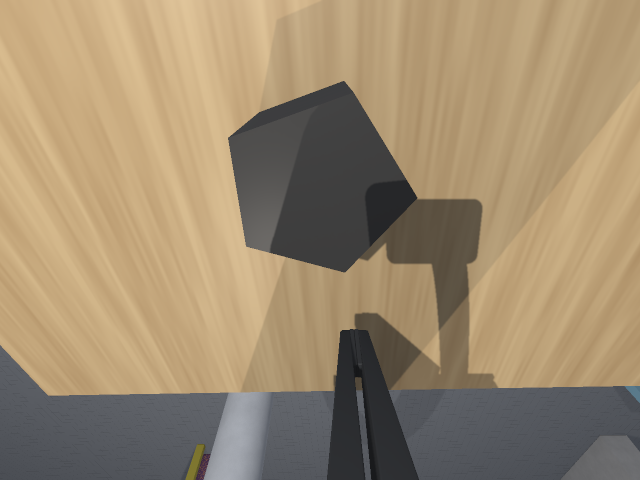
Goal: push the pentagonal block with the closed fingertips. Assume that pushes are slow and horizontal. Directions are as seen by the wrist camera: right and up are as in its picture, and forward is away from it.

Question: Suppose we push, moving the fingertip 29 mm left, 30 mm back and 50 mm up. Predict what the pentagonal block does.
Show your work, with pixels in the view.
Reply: The push goes from [353, 335] to [282, 221].
In the view, it goes mostly up.
The center of mass is at [319, 173]. Projected to the push's height, it's at [318, 179].
The push's line passes left of the center of mass.
Pushing up, left of the center of mass, turns it clockwise.
Answer: It slides, and turns clockwise by about 15° (seen from above).
